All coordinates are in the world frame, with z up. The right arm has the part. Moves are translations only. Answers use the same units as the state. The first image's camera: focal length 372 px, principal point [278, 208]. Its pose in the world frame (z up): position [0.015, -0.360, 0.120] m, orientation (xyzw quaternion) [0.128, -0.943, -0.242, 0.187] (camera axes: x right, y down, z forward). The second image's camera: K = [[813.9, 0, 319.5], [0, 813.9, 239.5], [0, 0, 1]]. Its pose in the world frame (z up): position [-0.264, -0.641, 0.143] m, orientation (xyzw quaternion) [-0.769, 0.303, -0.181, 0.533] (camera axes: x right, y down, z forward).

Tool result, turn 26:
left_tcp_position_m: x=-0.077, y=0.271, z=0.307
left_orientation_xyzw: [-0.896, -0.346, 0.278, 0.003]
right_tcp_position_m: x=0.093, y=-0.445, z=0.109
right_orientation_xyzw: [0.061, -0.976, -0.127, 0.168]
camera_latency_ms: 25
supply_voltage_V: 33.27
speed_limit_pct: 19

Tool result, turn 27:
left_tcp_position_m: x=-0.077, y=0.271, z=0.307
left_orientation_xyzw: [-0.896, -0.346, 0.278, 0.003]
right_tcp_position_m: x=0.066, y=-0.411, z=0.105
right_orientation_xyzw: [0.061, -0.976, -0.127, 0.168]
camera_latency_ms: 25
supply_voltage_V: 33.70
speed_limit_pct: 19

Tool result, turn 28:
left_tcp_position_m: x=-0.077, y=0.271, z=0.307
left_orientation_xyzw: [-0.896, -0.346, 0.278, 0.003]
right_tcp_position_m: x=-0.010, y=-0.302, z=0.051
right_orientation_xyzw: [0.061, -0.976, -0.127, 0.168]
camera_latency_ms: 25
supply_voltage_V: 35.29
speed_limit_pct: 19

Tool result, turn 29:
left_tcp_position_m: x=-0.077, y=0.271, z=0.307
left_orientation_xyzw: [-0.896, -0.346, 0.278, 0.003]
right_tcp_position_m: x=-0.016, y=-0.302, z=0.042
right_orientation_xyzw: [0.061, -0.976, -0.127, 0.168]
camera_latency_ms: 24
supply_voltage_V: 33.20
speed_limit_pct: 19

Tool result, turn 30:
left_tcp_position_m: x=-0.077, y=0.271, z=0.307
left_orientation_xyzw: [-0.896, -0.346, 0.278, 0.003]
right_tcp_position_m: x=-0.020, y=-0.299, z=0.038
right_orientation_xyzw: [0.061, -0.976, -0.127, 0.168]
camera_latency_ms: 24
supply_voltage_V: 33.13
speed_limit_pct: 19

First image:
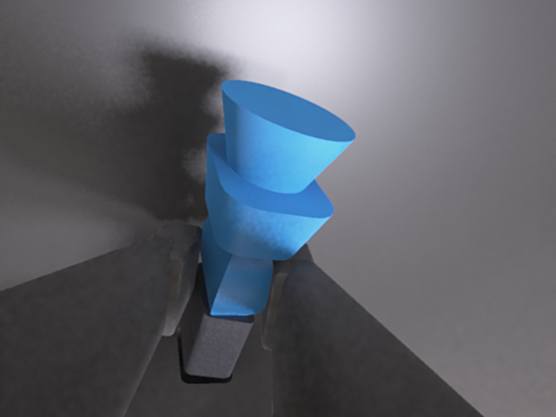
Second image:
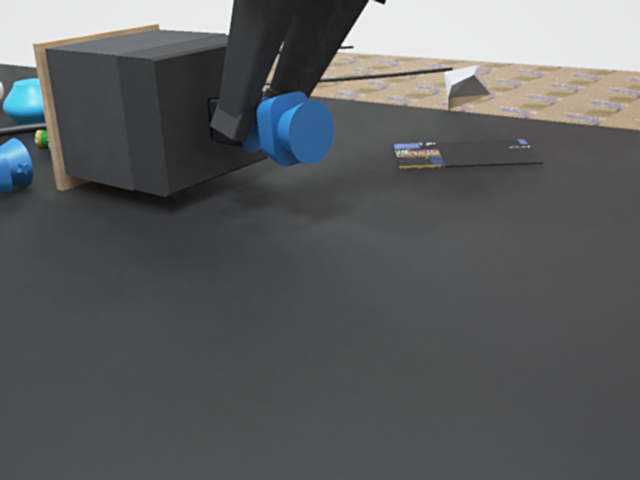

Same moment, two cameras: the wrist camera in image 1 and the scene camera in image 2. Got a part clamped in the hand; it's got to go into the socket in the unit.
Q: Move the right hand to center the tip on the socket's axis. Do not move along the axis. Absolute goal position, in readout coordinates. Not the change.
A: x=-0.020, y=-0.299, z=0.038
